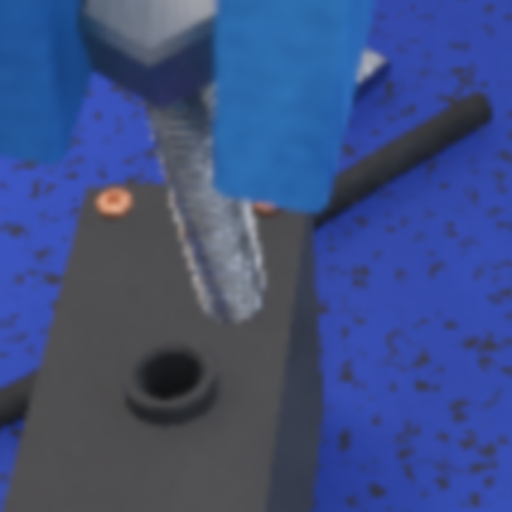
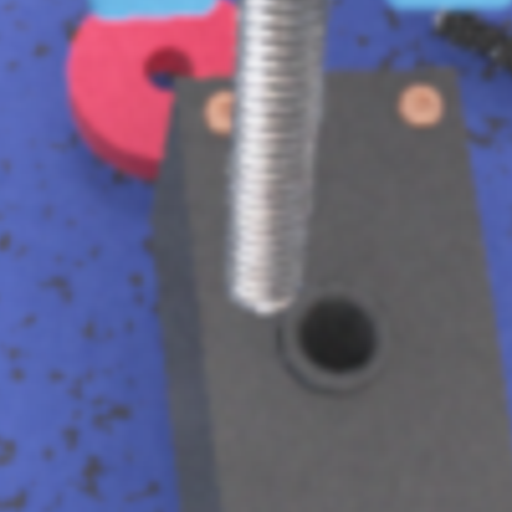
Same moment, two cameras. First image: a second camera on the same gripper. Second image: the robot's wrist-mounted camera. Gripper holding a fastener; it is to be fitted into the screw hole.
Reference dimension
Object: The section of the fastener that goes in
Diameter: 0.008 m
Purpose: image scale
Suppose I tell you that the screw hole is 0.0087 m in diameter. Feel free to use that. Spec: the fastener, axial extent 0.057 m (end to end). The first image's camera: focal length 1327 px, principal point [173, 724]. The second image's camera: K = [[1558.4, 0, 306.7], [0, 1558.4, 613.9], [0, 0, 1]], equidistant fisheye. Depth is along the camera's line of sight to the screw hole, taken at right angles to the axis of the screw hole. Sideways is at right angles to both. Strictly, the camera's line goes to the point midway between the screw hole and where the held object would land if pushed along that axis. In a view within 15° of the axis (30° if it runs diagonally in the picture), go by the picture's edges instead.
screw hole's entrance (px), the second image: [338, 333]
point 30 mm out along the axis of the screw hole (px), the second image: [396, 240]
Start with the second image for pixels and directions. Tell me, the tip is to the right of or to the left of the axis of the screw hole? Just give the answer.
left
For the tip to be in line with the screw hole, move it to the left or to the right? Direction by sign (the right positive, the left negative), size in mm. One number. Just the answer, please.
9.6
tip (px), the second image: [262, 284]
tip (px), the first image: [233, 294]
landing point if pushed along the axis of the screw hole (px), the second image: [245, 326]
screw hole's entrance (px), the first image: [169, 372]
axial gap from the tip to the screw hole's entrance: 14.6 mm
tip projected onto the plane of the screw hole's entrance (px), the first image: [244, 381]
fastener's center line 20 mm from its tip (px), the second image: [273, 141]
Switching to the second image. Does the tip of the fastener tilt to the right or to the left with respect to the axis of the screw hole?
right
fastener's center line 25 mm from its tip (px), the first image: [206, 185]
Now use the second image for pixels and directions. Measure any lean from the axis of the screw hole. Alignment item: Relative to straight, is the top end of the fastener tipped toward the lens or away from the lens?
The top end is tipped 19° away from the lens.
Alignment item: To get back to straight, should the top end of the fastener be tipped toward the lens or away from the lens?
The top end should be tipped 19° toward the lens.
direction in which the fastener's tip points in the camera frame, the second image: [-0.07, 0.49, 0.87]
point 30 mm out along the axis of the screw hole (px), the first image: [131, 178]
